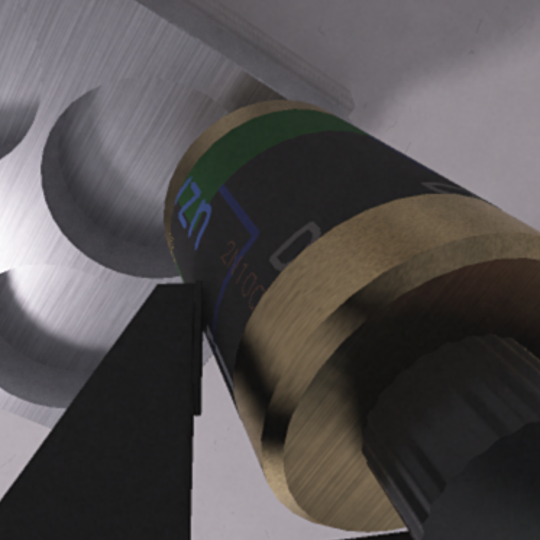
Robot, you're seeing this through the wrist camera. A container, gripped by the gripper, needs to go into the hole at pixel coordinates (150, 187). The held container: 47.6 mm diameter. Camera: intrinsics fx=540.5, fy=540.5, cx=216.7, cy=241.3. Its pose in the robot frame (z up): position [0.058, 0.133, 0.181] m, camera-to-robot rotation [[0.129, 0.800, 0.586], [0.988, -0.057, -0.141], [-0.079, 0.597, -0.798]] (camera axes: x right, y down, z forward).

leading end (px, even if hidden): (267, 204)
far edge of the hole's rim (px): (152, 278)
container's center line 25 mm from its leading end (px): (314, 259)
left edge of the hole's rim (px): (41, 183)
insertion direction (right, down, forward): [0.00, -0.49, 0.87]
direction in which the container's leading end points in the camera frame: [-0.27, -0.46, 0.85]
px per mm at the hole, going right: 4.3
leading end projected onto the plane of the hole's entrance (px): (264, 190)
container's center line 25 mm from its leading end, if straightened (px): (278, 264)
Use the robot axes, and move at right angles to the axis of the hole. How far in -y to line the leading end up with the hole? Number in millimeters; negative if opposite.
26.4
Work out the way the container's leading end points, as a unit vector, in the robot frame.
[0.09, -0.36, -0.93]
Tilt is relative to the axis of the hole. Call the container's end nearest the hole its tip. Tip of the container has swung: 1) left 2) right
1
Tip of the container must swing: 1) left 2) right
2
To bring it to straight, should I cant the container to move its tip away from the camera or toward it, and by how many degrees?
Tip toward the camera, 2°
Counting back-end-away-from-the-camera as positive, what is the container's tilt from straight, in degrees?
-2 degrees
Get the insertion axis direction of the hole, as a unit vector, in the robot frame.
[0.12, -0.09, -0.99]
